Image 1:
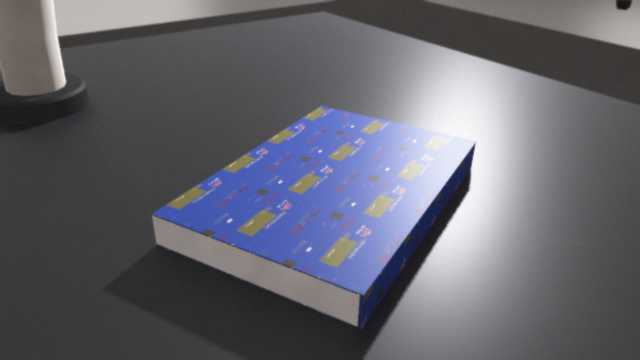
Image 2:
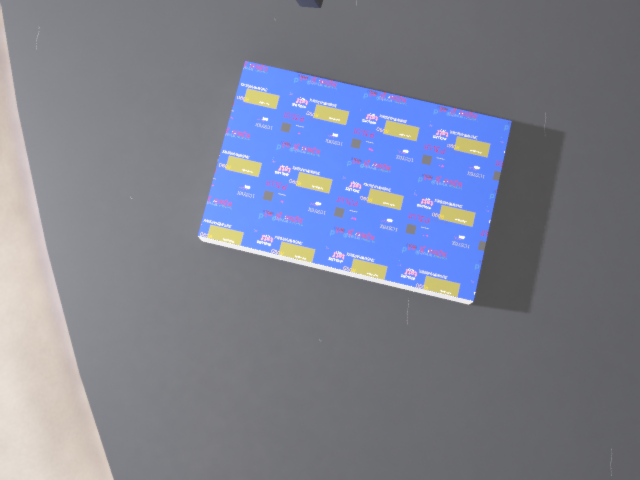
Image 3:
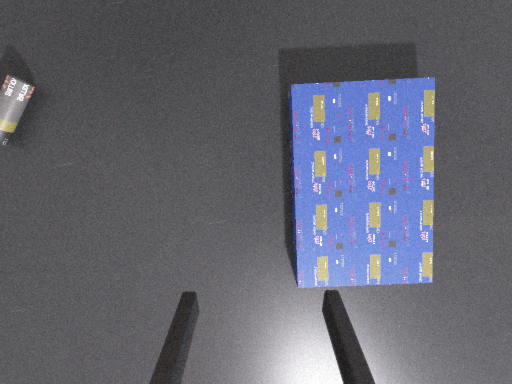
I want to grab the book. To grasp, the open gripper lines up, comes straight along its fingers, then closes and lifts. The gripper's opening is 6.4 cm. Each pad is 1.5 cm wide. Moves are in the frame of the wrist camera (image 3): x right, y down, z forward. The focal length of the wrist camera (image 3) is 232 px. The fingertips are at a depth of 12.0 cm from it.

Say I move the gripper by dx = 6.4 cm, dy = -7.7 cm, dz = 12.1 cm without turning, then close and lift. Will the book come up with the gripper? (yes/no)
no
